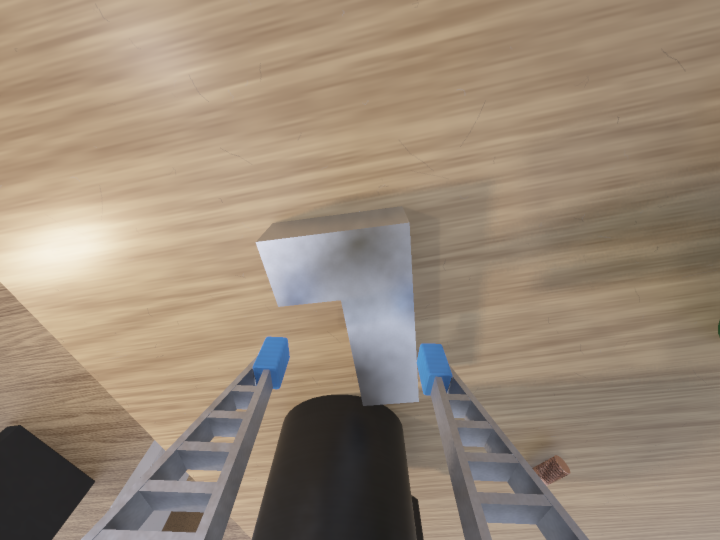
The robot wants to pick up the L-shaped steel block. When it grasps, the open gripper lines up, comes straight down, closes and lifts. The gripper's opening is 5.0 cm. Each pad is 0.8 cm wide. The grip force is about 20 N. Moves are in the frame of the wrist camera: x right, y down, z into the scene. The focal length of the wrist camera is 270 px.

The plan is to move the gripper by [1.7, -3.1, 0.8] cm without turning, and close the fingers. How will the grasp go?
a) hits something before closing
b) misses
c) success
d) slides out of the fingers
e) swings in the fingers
a
